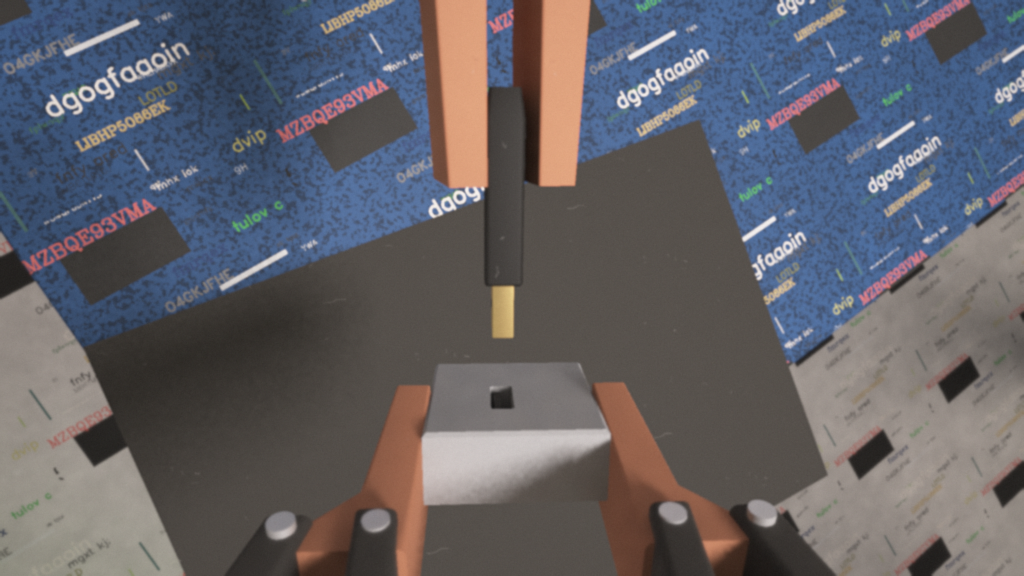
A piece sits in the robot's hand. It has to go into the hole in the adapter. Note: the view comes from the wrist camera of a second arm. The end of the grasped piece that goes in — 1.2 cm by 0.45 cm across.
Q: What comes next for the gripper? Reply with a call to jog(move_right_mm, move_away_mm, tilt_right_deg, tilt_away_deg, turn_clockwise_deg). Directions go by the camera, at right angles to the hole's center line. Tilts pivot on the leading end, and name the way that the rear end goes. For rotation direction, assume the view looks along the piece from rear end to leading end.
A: jog(0.0, 0.3, 0, 0, 0)
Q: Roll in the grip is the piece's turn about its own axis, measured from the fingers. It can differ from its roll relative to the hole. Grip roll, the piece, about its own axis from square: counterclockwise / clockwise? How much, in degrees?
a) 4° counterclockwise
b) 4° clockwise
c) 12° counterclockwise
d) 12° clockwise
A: d
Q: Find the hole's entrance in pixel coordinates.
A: (501, 397)
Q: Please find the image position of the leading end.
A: (501, 330)
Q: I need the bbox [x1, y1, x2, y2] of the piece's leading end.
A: [491, 322, 513, 338]
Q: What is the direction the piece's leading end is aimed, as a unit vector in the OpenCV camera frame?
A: [-0.01, 0.97, 0.24]
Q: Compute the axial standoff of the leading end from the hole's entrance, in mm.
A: 16.2
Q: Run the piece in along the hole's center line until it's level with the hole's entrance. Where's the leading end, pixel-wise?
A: (501, 397)
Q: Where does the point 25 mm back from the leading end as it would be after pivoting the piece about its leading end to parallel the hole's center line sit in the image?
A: (502, 218)
